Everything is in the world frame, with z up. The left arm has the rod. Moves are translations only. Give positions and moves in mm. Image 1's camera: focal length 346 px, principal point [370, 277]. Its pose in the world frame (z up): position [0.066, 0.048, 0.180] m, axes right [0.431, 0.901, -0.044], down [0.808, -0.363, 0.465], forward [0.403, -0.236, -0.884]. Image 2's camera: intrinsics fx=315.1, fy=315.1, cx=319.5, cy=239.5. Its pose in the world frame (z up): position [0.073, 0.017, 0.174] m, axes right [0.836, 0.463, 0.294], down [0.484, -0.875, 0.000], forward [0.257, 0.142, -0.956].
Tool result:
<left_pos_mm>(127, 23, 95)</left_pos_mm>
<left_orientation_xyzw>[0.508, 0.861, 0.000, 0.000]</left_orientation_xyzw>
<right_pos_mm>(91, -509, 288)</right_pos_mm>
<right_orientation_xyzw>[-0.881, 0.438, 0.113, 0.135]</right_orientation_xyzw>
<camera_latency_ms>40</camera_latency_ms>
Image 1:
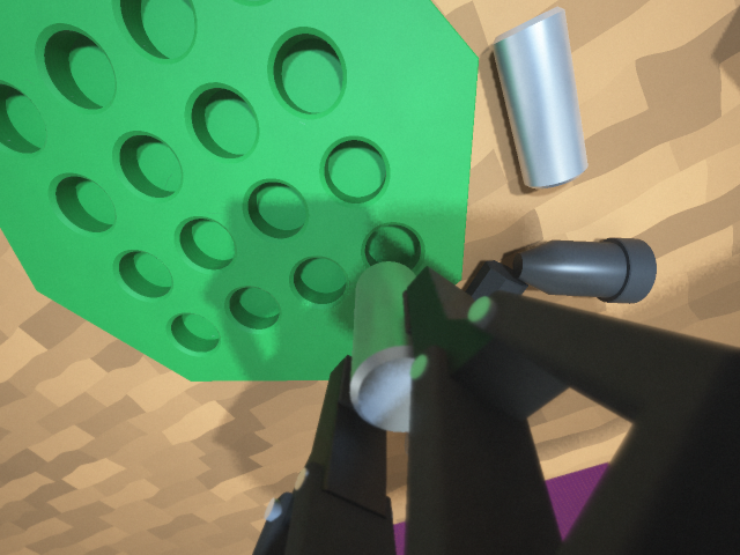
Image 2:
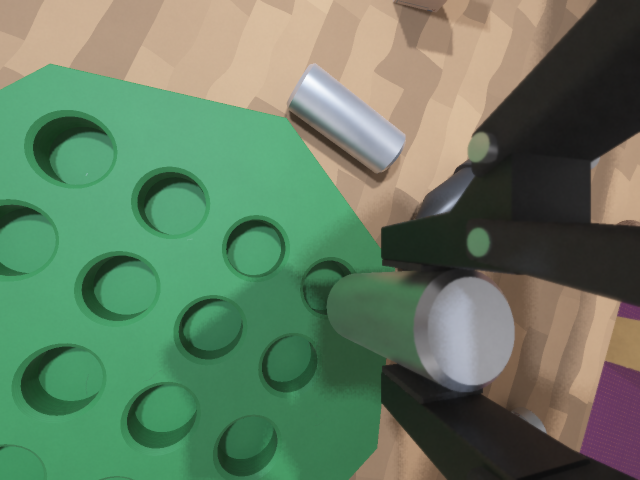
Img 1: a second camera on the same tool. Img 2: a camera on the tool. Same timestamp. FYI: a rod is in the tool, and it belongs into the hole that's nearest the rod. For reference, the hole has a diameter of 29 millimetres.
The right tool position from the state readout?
(91, -509, 288)

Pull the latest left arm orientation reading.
[0.508, 0.861, 0.000, 0.000]

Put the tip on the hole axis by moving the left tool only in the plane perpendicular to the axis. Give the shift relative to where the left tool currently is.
(1, 2, 0)
